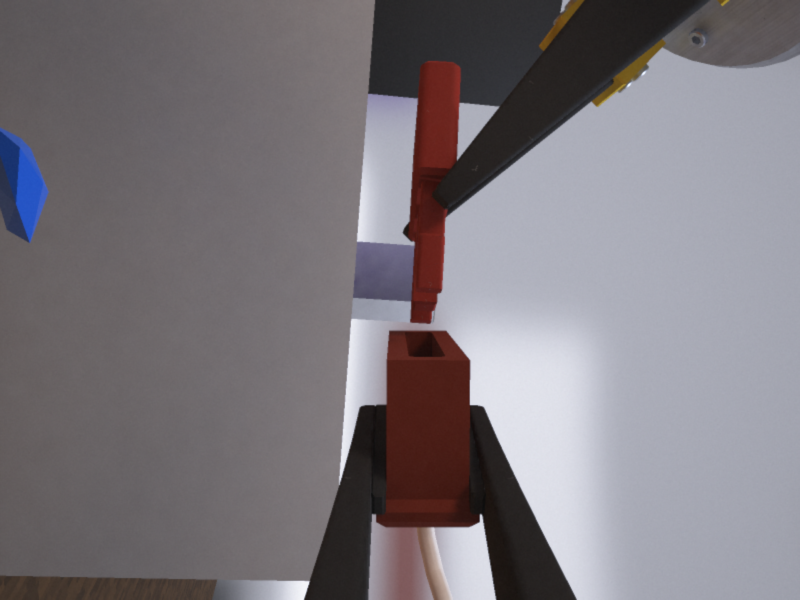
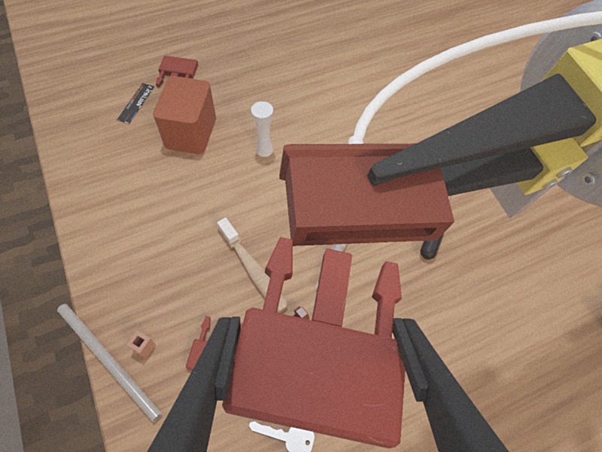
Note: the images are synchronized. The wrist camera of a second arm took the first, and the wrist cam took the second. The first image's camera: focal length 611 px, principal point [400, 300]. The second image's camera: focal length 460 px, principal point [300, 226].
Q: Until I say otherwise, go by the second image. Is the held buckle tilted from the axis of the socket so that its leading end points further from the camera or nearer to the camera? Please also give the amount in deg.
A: Further, 8°

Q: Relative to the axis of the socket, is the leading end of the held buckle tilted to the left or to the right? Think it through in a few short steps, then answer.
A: Leading end at [337, 254]
30 mm back along its center line: [319, 366]
If it were straight, that would be at [353, 370]
The difference has a component of 32.3 px to the left
At about 4.19 px/mm, that's 32.3 / 4.19 = 7.7 mm
Its back end leans asin(7.7 / 30) = 15° that way, so its leading end points to the right
Answer: Right

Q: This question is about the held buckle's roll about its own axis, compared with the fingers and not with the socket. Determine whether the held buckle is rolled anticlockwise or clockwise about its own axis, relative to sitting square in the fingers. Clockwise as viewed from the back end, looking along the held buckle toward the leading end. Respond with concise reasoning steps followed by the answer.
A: Across its leading end, its midline runs from [279, 240] to [396, 267]
Square in the fingers, that would run from [278, 243] to [397, 264]
So it's rolled about 7° clockwise
Answer: Clockwise

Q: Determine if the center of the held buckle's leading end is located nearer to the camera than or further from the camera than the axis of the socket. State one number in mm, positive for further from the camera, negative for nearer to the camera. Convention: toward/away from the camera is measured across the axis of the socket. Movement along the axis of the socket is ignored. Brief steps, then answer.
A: The second image: leading end at [337, 254], socket at [371, 234]
The first image: leading end at [424, 307], socket at [422, 342]
Let g be the gap along the axis, d the offset away from the second image's camera, and s the offset to the right in the second image
s ≈ -9.9 mm
In the second image it looks 3.7 mm out along the axis: 0.92 g + 0.38 d + 0.02 s = 3.7
In the first image it looks 0.4 mm across the axis (right is positive): -0.94 d + 0.33 s = 0.4
Solving: g = 5.8 mm, d = -3.9 mm
Answer: -3.9

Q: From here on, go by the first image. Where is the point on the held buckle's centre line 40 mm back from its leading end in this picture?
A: [433, 130]

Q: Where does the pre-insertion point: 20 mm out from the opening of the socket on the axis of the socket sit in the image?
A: [422, 235]

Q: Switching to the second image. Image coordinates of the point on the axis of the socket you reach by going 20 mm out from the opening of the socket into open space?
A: [383, 304]

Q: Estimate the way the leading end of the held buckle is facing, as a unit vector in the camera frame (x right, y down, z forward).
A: [0.18, -0.85, 0.49]

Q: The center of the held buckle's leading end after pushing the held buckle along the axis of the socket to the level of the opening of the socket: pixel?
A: [335, 234]

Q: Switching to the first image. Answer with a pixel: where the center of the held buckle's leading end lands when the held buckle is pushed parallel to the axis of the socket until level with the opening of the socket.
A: [424, 336]
